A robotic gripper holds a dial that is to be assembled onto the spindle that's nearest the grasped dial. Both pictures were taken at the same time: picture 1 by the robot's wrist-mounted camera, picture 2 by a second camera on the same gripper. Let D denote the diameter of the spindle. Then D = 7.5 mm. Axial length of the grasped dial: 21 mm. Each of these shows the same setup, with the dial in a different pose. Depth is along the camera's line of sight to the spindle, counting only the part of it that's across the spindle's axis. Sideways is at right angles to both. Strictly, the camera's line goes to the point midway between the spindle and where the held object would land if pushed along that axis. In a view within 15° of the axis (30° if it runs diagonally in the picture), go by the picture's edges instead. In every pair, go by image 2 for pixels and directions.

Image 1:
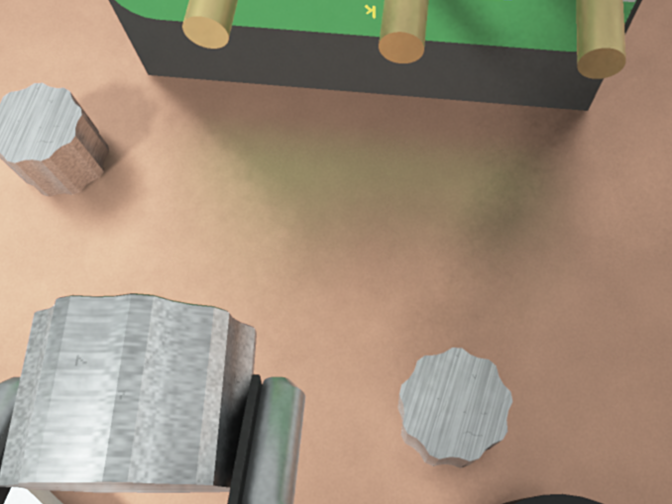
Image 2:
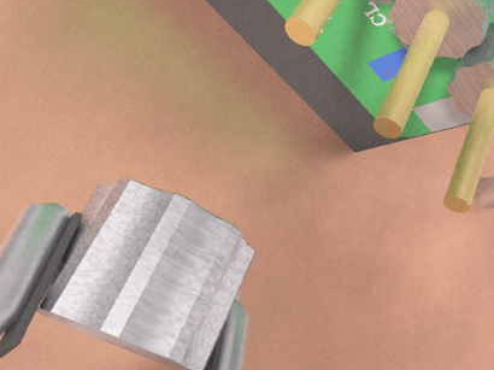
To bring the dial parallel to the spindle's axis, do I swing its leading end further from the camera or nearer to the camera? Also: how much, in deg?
2° further

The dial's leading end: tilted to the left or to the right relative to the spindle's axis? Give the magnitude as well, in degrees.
5° left
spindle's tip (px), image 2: (300, 32)
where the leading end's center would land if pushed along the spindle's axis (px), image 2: (297, 41)

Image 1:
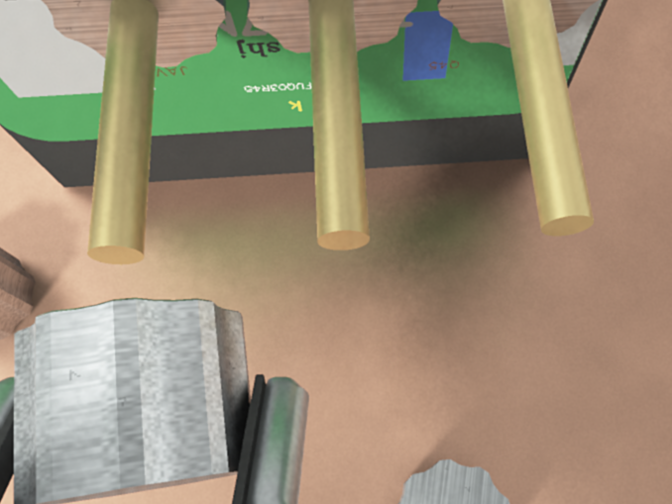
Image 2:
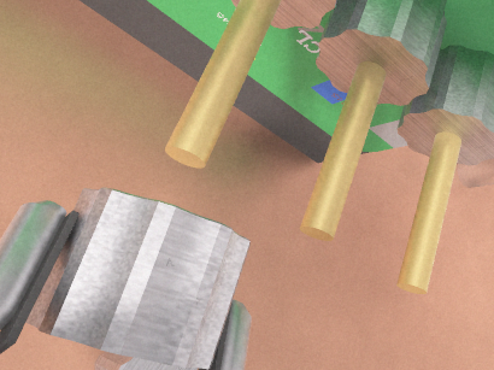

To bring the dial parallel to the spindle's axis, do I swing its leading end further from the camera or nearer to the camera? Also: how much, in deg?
4° further

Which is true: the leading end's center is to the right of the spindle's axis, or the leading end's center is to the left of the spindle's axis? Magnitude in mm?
2.1 mm right

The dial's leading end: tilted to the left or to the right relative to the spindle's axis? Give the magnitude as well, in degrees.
4° left
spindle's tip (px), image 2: (185, 157)
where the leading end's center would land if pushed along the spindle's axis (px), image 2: (194, 166)

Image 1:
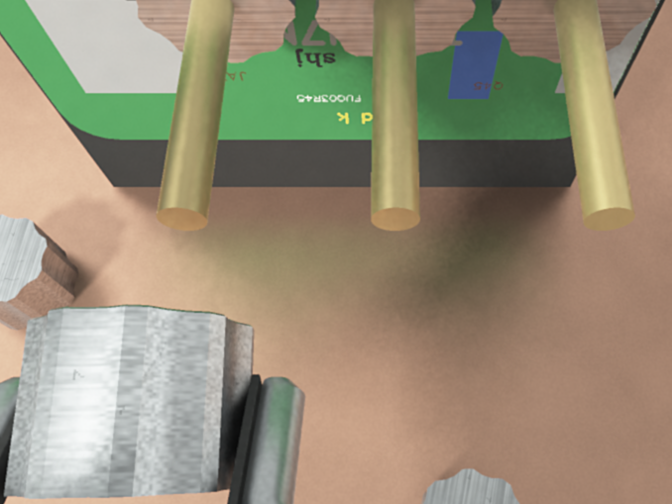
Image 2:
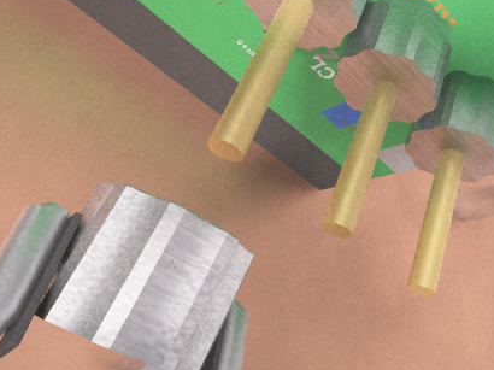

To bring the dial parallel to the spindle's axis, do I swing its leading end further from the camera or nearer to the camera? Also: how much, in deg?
8° further

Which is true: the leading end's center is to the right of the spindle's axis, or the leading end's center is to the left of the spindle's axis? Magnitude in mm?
1.7 mm left

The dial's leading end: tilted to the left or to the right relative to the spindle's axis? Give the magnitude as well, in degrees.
2° right
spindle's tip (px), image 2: (225, 150)
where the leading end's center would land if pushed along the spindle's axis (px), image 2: (219, 143)

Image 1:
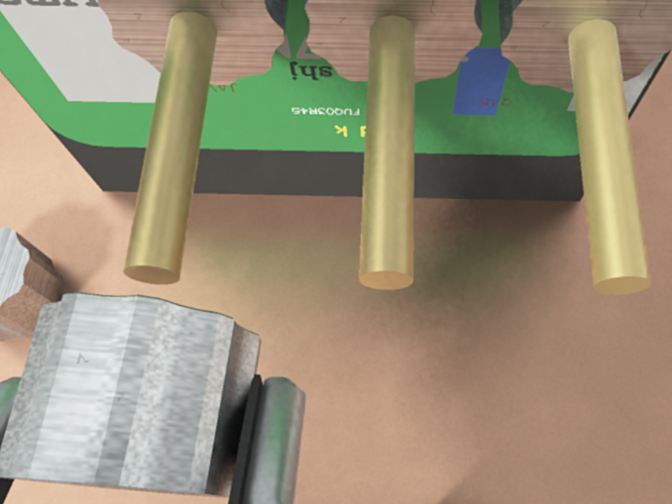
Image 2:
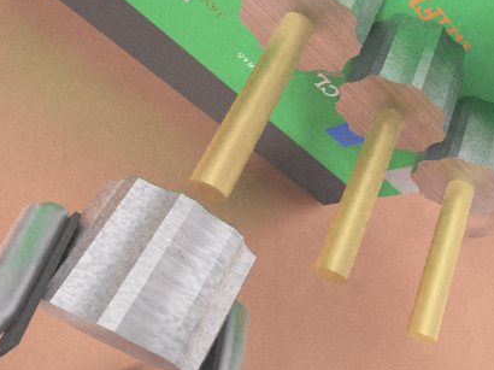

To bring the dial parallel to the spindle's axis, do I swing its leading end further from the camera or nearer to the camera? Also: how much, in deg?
1° nearer

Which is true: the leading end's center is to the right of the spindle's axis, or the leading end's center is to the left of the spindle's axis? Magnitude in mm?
1.0 mm left

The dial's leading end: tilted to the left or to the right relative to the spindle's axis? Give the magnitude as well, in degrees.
3° right
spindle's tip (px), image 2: (207, 191)
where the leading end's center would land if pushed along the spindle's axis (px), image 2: (198, 195)
